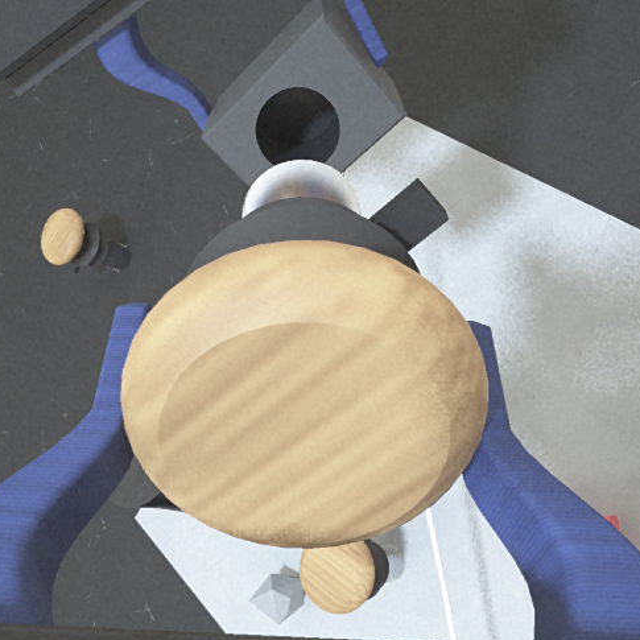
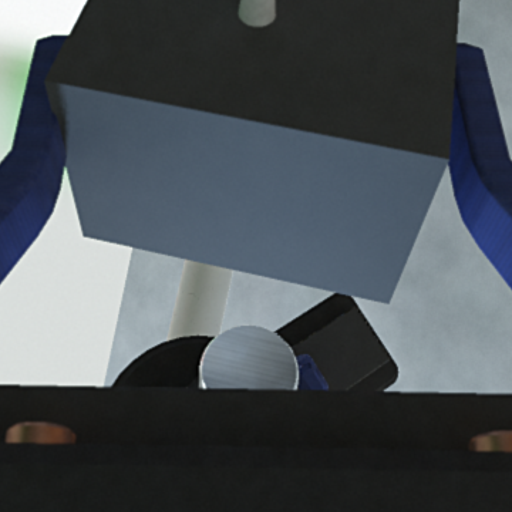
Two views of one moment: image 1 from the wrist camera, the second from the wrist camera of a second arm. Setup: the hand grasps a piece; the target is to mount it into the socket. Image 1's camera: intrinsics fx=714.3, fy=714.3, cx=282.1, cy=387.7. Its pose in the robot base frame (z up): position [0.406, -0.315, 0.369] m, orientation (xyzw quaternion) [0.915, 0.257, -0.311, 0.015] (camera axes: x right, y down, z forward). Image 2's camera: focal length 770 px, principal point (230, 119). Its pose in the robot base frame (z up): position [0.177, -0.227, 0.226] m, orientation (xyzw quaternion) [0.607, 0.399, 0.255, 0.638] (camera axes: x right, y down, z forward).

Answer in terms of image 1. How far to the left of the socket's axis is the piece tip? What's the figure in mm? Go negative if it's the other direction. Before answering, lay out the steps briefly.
Tip at (301, 216), socket at (297, 131)
Gap along the axis ≈ 65.4 mm
Pushed straight in, it lands at (300, 110)
Its miss has a component of 3.0 px to the right
Scale that way ≈ 3.93 px/mm
Offset = 3.0 / 3.93 = 0.8 mm
So: -0.8
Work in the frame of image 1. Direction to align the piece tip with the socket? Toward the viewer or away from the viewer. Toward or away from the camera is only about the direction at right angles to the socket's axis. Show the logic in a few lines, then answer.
Image 1: tip at (301, 216), socket at (297, 131)
Image 2: tip at (249, 369), socket at (245, 178)
Let g be the gap along the axis, d the offset away from image 1's camera, and s the offset to the right in image 1
s ≈ 0.8 mm
In image 1 it looks 14.3 mm out along the axis: 0.3 g + 0.96 d - 0.01 s = 14.3
In image 2 it looks 40.4 mm out along the axis: 0.57 g - 0.69 d - 0.46 s = 40.4
Solving: g = 65.0 mm, d = -5.4 mm
So: Away
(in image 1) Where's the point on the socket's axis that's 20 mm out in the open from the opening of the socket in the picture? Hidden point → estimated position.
(297, 158)
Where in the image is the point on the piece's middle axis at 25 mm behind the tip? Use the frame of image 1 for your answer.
(302, 282)
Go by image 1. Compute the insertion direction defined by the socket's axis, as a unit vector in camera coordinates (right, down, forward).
[0.02, -0.60, 0.80]
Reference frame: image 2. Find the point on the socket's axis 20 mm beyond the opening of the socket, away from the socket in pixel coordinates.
(241, 245)
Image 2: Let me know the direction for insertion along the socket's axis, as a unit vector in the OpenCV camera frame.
[0.02, -0.63, -0.78]
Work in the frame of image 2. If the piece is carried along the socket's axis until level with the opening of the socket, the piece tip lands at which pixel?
(268, 202)
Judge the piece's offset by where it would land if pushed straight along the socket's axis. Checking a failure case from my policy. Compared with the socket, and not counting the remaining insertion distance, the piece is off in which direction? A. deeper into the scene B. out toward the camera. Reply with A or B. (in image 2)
B
